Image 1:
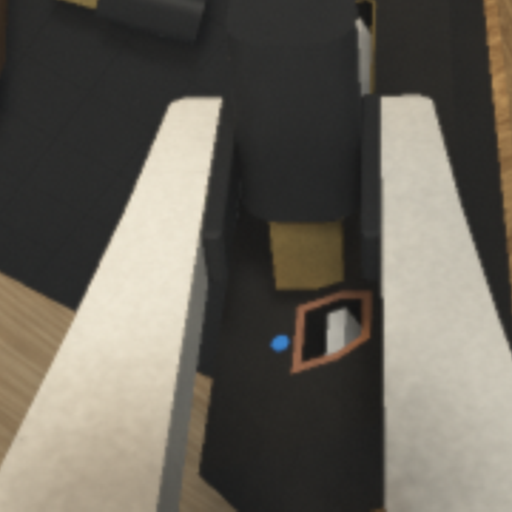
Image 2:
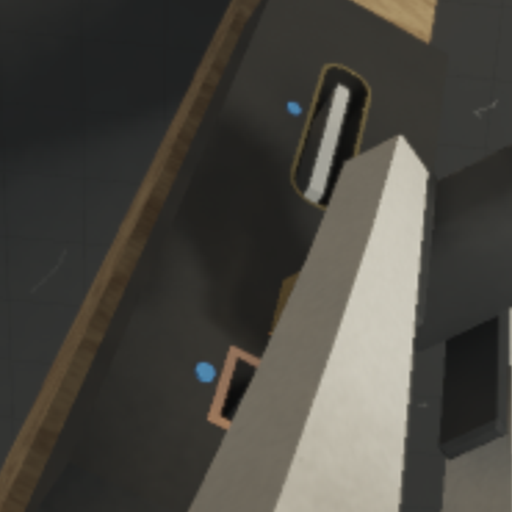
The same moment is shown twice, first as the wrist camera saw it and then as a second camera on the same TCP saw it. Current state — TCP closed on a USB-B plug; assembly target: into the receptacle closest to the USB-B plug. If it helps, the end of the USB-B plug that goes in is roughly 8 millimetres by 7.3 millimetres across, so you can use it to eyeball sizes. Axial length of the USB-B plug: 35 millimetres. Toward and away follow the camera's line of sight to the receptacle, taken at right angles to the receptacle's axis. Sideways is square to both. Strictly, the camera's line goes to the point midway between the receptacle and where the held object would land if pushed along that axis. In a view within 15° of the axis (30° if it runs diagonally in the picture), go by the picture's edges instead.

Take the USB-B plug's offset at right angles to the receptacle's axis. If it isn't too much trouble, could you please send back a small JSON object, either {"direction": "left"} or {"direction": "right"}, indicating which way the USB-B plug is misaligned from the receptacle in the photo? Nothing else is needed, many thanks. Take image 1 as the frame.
{"direction": "right"}
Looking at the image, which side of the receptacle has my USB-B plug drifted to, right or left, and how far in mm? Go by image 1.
Right, 2.6 mm
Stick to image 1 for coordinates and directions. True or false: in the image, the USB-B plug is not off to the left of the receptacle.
True
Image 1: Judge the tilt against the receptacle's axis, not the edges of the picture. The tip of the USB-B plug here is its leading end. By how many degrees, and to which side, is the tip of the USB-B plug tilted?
23° to the left
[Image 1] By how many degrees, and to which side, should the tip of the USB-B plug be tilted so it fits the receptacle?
23° to the right
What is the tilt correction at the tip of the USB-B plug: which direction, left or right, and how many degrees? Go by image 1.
Right, 23°
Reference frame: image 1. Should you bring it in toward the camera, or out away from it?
In toward the camera
